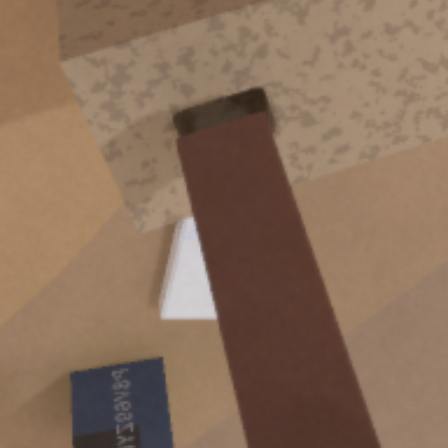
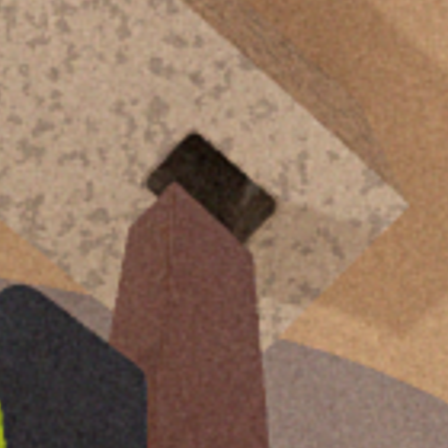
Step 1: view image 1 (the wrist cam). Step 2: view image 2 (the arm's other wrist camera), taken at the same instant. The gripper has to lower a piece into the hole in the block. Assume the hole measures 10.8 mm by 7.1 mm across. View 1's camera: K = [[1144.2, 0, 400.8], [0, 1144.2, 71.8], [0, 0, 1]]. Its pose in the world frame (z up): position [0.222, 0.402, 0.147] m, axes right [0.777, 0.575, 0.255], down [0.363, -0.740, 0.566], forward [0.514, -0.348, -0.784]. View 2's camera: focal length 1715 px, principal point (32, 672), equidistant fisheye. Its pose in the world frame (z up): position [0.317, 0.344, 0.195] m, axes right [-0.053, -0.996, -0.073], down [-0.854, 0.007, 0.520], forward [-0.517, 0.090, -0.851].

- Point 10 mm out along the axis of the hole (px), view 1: (238, 182)
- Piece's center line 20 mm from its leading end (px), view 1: (265, 277)
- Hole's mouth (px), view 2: (211, 195)

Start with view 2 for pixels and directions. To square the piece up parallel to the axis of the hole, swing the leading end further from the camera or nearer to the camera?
Nearer

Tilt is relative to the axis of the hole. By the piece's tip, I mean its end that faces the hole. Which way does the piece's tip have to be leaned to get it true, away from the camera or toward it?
Toward
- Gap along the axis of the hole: 7.3 mm
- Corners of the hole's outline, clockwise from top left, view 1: (170, 116), (263, 87), (279, 134), (188, 162)
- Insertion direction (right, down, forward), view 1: [-0.25, -0.57, 0.78]
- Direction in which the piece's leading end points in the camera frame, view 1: [-0.30, -0.56, 0.77]
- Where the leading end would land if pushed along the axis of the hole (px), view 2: (190, 219)
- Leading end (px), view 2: (191, 243)
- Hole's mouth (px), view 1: (225, 125)

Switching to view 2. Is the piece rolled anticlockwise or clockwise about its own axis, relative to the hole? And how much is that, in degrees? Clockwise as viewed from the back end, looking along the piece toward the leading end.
Clockwise, 2 degrees

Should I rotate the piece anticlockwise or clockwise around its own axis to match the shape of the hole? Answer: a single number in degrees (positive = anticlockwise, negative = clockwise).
2

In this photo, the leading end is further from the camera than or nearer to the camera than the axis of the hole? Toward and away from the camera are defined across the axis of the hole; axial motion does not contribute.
Further
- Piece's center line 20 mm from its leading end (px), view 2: (188, 309)
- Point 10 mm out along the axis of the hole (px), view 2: (214, 226)
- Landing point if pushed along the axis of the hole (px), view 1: (217, 105)
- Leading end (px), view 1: (226, 146)

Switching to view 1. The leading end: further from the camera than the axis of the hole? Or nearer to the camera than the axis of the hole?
Nearer
